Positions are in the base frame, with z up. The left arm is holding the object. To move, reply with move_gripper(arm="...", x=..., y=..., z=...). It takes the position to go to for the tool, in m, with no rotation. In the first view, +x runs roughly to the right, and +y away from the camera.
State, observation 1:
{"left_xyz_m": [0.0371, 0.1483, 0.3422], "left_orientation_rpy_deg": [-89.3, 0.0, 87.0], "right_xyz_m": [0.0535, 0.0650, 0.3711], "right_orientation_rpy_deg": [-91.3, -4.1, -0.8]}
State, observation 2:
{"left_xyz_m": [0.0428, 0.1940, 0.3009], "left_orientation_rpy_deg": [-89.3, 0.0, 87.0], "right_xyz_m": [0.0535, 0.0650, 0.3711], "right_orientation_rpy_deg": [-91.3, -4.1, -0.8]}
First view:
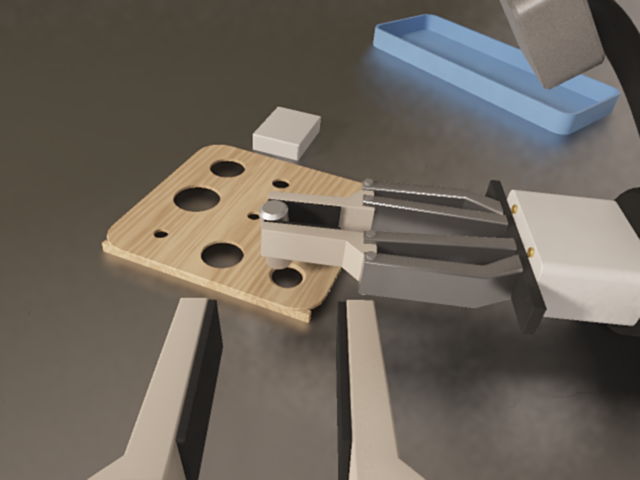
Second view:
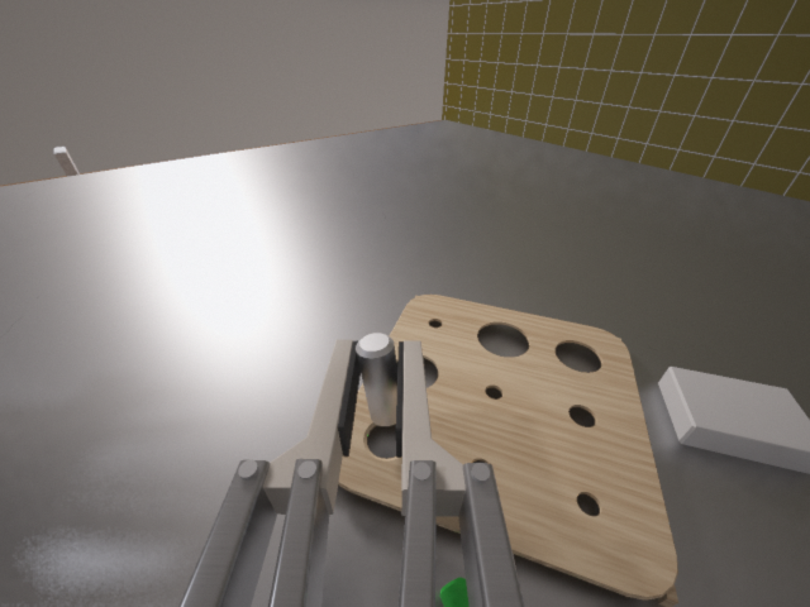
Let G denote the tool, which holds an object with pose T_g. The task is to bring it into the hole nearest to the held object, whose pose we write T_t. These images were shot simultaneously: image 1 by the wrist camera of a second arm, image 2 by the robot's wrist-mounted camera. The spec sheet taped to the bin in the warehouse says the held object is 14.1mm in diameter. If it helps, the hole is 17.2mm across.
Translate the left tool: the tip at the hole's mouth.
move_gripper(arm="left", x=0.0474, y=0.1936, z=0.2914)
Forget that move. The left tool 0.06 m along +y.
move_gripper(arm="left", x=0.0428, y=0.2540, z=0.3009)
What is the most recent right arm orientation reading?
[-91.3, -4.1, -0.8]
